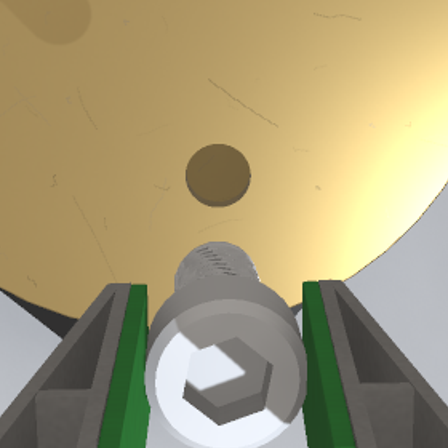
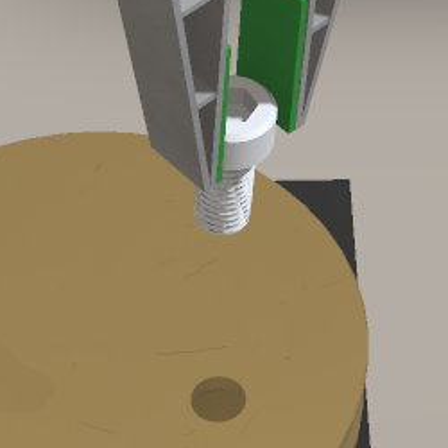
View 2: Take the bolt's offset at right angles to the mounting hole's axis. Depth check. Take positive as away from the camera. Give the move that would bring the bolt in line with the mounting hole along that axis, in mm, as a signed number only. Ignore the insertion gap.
-1
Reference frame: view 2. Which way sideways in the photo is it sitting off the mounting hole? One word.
left
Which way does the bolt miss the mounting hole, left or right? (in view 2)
left
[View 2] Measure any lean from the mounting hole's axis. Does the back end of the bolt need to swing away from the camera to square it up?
No
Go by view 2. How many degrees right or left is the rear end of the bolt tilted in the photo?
1.6° right.
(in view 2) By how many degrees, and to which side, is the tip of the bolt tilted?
1.6° to the left
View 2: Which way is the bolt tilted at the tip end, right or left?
Left
